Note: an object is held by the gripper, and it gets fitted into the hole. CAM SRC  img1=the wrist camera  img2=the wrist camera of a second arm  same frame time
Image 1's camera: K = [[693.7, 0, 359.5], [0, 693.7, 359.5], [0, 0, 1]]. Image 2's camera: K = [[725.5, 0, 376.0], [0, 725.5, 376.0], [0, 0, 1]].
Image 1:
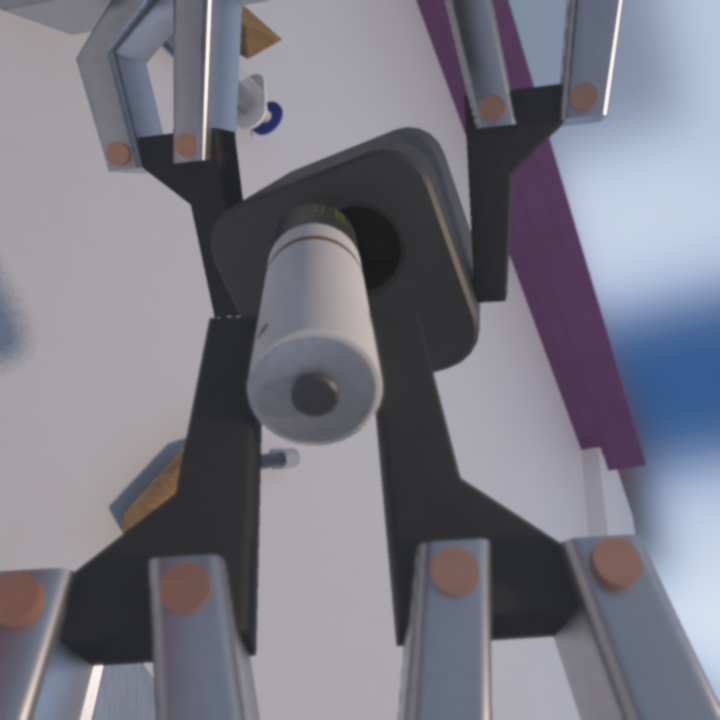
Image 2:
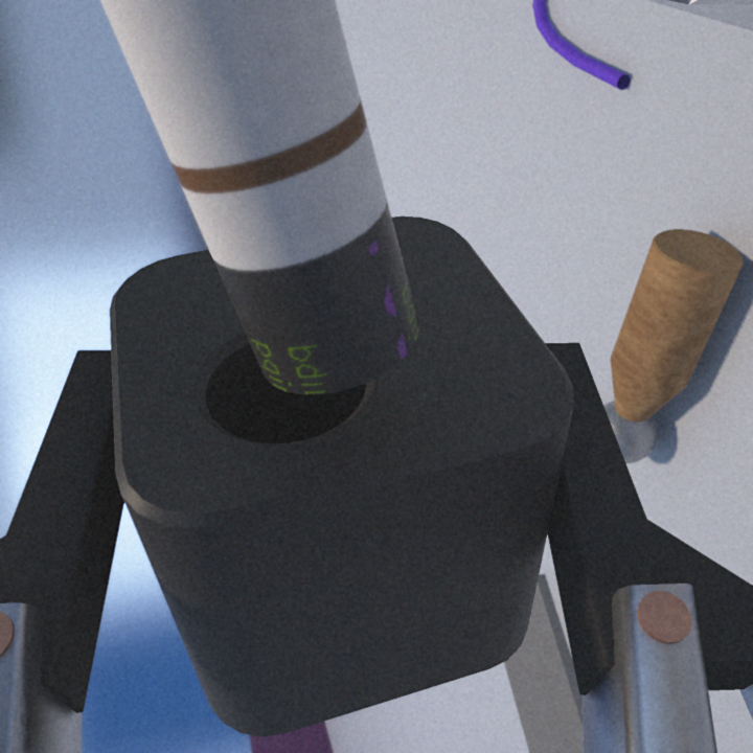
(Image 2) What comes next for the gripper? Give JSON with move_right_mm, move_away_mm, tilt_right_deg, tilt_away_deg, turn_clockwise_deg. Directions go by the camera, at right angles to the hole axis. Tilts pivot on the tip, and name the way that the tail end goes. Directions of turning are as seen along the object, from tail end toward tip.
{"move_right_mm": -5.4, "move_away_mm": 3.9, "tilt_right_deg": 12, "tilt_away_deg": -7, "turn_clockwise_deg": 0}
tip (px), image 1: (314, 244)
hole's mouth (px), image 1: (356, 251)
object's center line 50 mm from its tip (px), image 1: (315, 391)
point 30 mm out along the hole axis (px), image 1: (320, 306)
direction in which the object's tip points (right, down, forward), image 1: [-0.06, -0.46, 0.89]
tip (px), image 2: (340, 345)
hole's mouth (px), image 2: (285, 377)
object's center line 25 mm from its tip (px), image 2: (237, 48)
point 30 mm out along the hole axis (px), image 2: (234, 54)
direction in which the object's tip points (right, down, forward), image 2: [0.25, 0.78, 0.58]
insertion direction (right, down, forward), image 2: [0.03, 0.75, 0.67]
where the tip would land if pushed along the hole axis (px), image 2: (344, 397)
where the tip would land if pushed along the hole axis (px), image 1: (322, 235)
